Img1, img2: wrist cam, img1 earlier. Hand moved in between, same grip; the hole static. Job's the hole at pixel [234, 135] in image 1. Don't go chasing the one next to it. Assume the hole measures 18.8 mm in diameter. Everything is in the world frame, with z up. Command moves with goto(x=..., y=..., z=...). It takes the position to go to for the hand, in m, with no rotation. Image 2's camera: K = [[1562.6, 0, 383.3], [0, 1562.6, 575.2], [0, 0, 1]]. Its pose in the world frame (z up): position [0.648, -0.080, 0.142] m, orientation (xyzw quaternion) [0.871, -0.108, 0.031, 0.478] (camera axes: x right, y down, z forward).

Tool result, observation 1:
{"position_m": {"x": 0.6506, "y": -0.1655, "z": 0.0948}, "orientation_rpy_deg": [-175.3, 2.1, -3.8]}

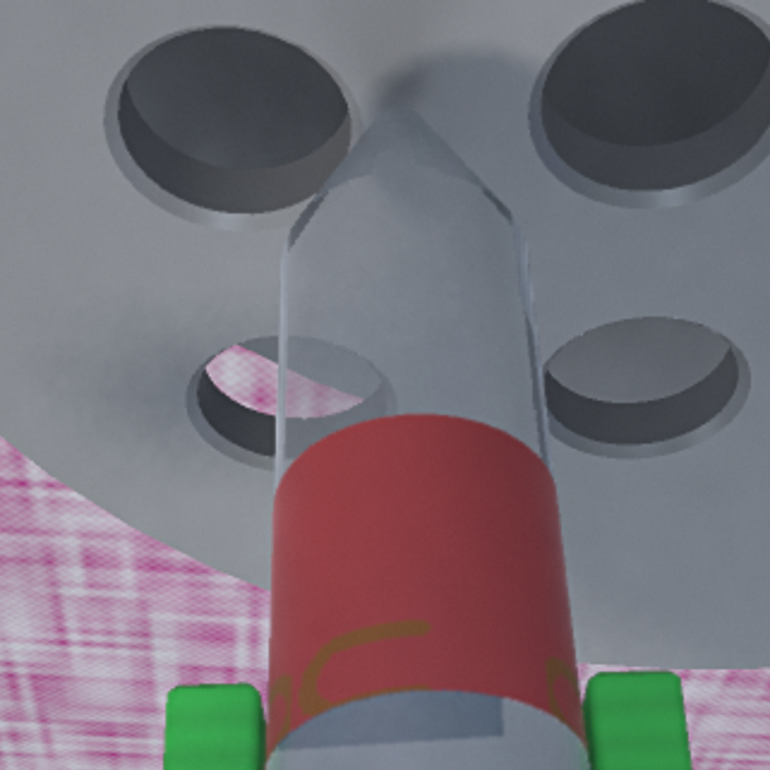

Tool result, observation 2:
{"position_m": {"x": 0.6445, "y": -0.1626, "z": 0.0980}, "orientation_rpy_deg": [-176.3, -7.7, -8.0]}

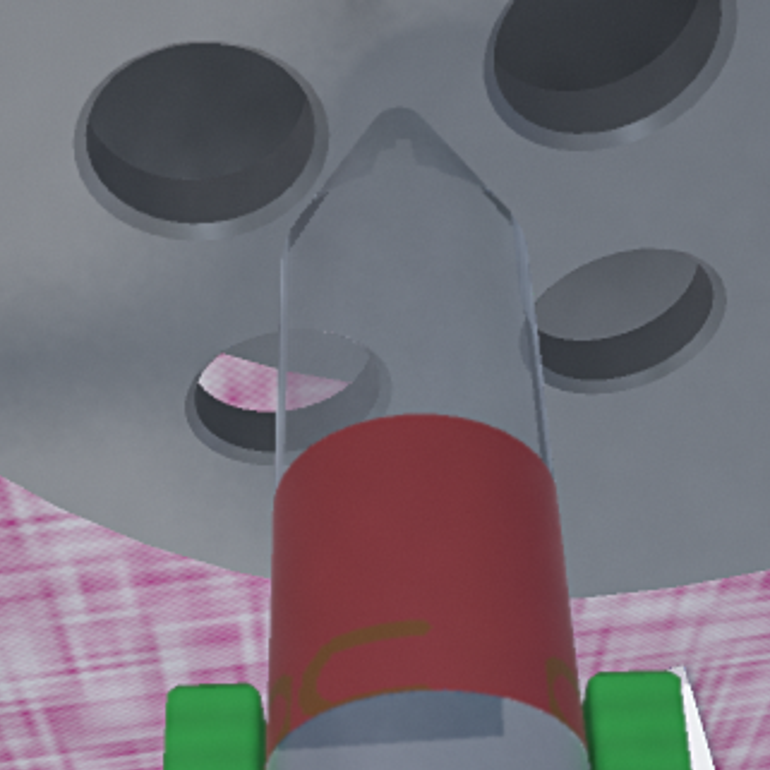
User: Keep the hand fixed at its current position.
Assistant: goto(x=0.6445, y=-0.1626, z=0.0980)
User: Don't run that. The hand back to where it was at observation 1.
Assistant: goto(x=0.6506, y=-0.1655, z=0.0948)
